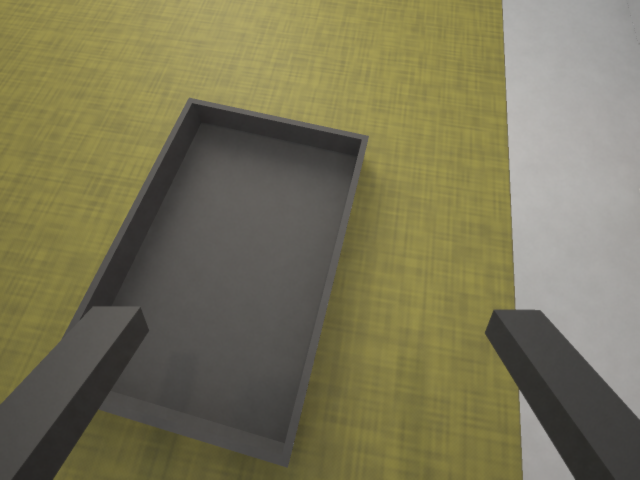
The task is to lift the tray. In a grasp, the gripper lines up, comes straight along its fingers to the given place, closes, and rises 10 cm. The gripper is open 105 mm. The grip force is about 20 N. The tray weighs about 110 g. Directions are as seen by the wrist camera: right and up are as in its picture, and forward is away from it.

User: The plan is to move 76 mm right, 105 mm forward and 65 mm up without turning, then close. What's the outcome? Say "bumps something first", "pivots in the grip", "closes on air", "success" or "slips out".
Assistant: bumps something first

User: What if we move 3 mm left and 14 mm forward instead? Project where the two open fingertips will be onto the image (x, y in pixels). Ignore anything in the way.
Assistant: [162, 305] and [457, 308]

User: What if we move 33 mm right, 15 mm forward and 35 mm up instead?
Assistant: [262, 206] and [555, 209]

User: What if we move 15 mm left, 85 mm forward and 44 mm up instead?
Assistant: [204, 205] and [382, 206]

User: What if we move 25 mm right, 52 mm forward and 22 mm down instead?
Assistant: [261, 334] and [479, 336]
